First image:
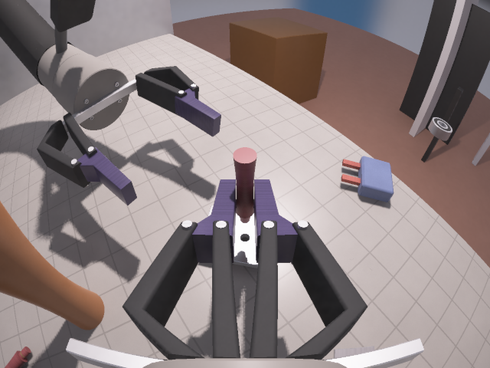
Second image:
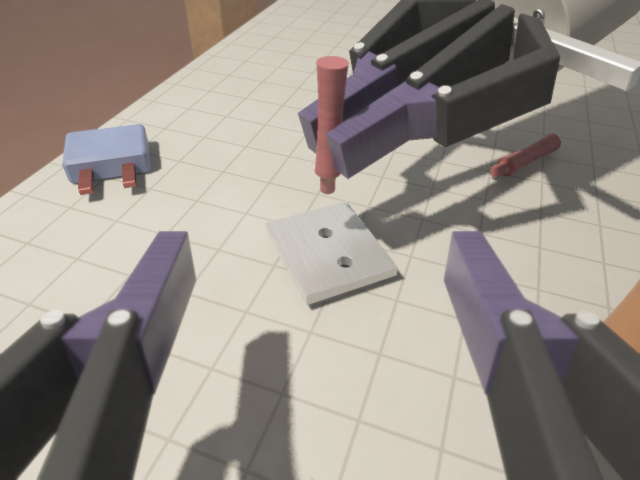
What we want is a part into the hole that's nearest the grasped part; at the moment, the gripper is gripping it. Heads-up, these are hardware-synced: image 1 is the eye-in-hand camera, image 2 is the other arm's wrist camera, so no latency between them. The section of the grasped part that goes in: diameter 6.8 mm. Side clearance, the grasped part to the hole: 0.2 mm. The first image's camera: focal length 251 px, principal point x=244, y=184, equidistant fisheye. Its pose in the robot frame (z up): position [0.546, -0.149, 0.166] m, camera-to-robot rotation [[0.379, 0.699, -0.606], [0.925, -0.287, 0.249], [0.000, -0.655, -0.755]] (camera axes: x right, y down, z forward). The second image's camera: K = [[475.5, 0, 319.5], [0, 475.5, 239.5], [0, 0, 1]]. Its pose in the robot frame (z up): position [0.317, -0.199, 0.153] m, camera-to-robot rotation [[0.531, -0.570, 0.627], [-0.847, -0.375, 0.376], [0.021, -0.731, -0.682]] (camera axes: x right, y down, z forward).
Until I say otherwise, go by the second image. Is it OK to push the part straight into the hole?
Yes. It's lined up and straight, so guide it straight in.
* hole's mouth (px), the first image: x=245, y=237
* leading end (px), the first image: x=245, y=219
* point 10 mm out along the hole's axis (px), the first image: x=245, y=230
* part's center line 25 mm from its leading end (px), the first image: x=245, y=195
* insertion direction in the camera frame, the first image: [0.00, 0.66, 0.76]
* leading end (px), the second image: x=327, y=189
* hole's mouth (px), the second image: x=325, y=232
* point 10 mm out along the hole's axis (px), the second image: x=326, y=216
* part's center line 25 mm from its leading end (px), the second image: x=329, y=140
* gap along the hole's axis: 25.3 mm
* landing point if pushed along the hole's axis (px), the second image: x=325, y=232
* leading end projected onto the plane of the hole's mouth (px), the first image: x=245, y=237
